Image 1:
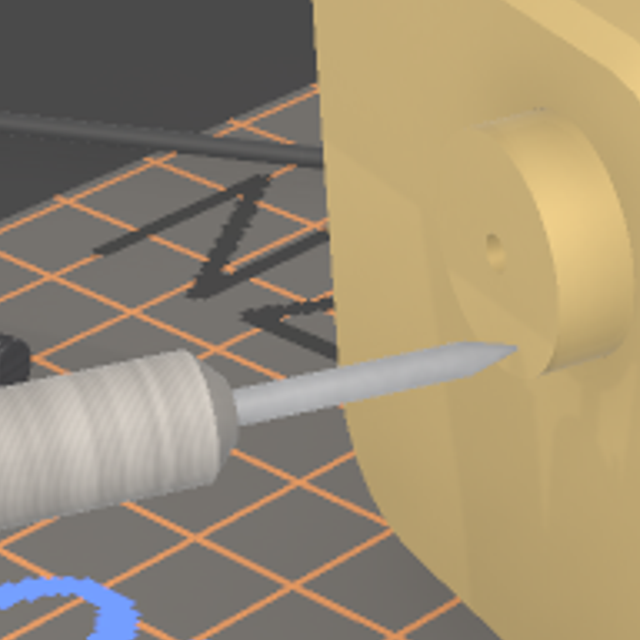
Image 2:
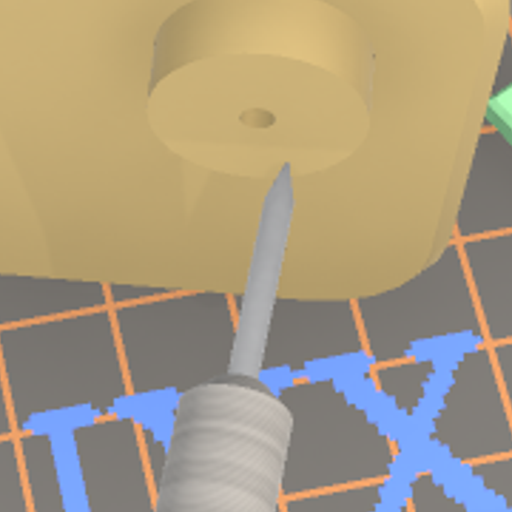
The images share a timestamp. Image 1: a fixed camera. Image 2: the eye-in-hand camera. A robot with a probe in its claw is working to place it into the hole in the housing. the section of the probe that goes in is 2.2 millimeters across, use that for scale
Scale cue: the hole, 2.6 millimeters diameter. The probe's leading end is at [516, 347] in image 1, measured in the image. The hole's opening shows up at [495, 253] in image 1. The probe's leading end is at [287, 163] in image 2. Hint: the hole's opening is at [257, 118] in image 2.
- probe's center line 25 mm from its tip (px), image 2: [225, 459]
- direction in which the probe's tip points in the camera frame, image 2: [0.21, -0.91, 0.36]
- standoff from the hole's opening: 0 mm
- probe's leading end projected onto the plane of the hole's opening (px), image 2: [287, 161]
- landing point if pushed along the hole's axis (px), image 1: [518, 347]
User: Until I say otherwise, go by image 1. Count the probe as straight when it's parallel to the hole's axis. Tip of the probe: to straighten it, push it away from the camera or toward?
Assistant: Away
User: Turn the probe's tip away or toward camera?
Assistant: away
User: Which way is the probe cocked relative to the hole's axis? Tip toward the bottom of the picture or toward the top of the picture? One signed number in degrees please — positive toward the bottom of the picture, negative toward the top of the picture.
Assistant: +4
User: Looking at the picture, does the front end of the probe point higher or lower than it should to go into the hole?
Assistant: lower
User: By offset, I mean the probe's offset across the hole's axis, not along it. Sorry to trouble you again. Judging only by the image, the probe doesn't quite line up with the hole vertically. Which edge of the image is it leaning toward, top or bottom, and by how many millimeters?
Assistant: Bottom, 6 mm
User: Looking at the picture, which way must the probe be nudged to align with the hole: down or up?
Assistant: Up
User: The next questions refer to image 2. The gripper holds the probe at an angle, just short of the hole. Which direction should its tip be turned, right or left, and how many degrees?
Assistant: Left, 6 degrees
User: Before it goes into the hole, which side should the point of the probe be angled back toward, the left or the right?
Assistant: It should be angled back toward the left.
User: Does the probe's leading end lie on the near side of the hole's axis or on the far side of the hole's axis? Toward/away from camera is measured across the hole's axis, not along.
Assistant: far side
